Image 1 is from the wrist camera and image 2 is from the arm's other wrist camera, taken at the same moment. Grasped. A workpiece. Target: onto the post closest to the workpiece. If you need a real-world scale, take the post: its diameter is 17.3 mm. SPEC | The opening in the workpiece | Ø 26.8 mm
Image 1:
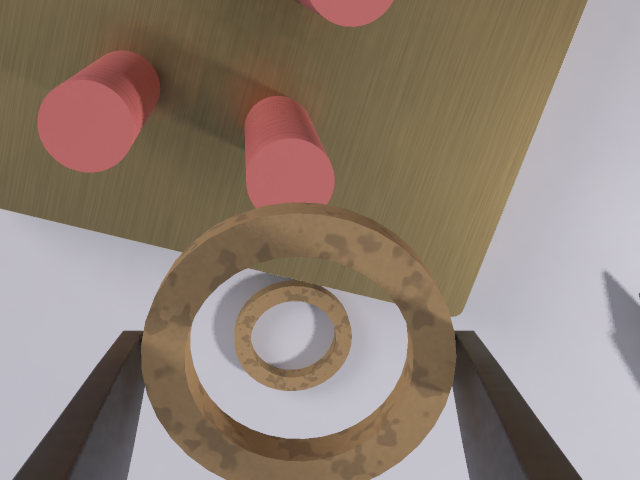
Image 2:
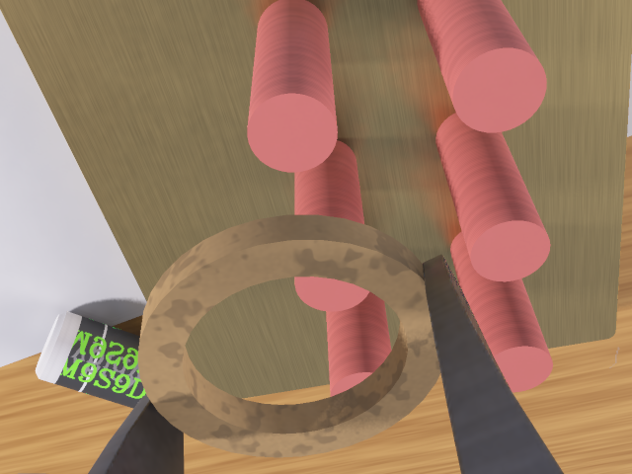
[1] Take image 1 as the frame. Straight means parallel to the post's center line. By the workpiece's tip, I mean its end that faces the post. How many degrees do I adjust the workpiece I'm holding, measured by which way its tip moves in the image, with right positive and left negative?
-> -4°

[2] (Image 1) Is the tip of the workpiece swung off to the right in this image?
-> Yes.

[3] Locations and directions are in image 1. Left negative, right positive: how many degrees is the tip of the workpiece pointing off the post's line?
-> 4°

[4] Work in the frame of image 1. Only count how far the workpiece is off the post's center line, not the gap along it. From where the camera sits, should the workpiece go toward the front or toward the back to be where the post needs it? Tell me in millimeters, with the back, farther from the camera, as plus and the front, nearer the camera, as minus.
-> -3.8 mm

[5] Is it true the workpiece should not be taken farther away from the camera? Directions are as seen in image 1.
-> Yes

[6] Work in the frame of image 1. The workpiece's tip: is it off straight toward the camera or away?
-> Away, by 3°.

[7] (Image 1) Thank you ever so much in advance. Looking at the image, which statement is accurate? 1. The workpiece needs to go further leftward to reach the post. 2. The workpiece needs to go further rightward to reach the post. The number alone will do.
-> 2
